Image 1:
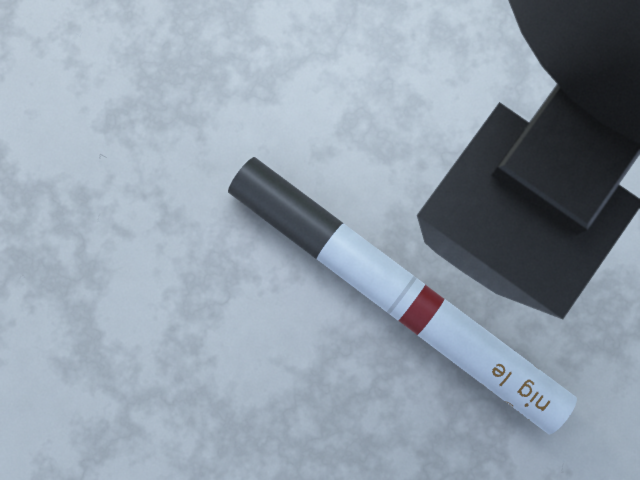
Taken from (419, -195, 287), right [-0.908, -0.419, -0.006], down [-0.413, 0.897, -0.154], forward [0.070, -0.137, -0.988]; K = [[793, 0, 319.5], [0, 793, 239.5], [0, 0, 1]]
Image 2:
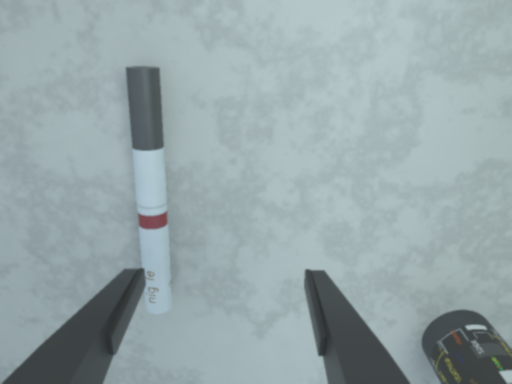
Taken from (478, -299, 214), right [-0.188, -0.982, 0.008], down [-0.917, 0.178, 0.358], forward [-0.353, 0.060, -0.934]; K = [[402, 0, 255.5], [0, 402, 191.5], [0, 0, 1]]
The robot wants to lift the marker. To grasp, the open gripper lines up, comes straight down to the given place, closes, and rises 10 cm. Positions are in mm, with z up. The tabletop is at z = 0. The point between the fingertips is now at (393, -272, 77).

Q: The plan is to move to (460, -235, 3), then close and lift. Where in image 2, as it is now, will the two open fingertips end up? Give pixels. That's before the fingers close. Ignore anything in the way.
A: (76, 99) and (198, 100)

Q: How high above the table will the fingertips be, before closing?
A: 3 mm

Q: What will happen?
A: It's held firmly, and lifts cleanly.

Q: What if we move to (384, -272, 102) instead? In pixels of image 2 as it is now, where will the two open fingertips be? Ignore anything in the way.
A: (133, 338) and (316, 339)

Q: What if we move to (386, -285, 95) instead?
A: (175, 314) and (351, 315)

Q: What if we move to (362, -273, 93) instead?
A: (161, 364) and (324, 365)

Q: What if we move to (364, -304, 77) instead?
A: (239, 320) and (390, 321)
